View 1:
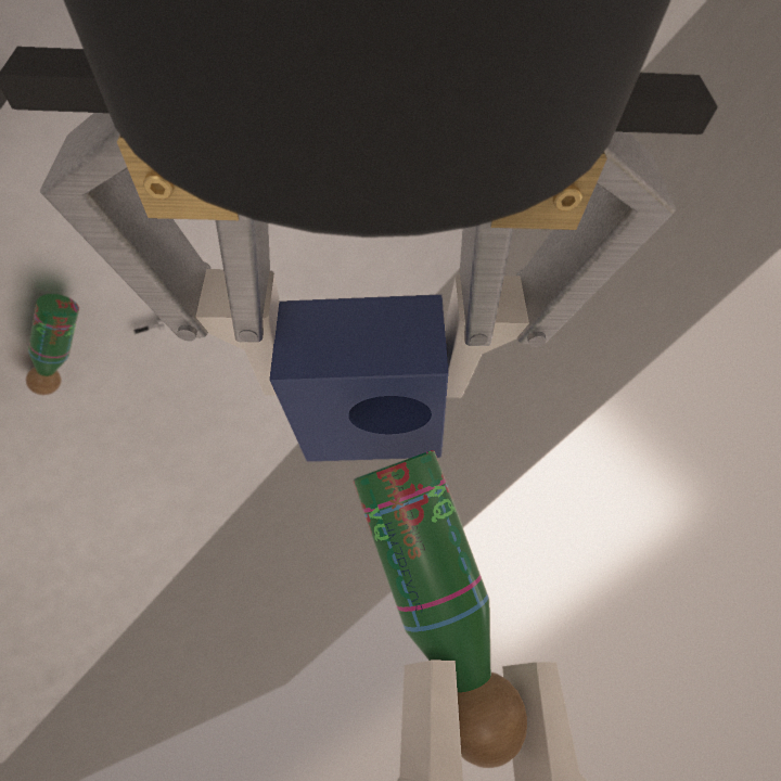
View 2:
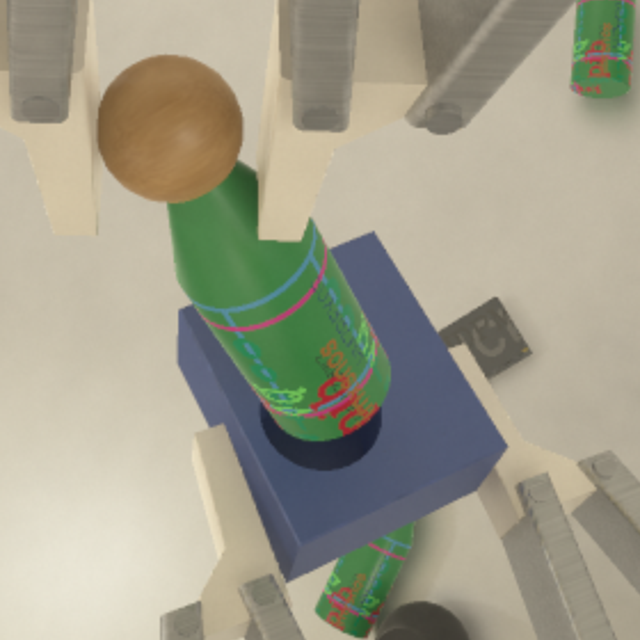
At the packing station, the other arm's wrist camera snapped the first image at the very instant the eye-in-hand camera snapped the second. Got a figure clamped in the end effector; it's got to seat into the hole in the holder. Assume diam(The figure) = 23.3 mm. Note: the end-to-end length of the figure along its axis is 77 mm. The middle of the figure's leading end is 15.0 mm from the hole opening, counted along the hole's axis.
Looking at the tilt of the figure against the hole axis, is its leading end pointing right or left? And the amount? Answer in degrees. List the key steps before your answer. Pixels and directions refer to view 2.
Leading end at (329, 385)
50 mm back along its center line: (218, 206)
If it were straight, that would be at (373, 245)
The difference has a component of 162.9 px left
At about 6.77 px/mm, that's 162.9 / 6.77 = 24.1 mm
Its back end leans asin(24.1 / 50) = 29° that way, so its leading end points right
So: right, 29°

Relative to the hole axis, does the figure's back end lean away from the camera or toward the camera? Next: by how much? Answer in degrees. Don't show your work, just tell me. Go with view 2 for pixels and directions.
away, 3°

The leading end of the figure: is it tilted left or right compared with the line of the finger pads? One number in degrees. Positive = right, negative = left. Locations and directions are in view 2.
26
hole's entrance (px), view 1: (390, 416)
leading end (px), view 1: (393, 464)
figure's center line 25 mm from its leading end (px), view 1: (425, 554)
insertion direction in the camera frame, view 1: [-0.02, -0.86, 0.52]
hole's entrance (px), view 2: (320, 411)
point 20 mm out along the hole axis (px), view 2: (334, 368)
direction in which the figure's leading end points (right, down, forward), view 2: [0.38, 0.63, 0.67]
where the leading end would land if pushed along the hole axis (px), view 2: (320, 417)
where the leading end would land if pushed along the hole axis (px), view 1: (392, 414)

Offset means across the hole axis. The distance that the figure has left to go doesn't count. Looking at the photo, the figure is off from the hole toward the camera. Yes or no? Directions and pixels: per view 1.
Yes

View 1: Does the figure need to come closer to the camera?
No.
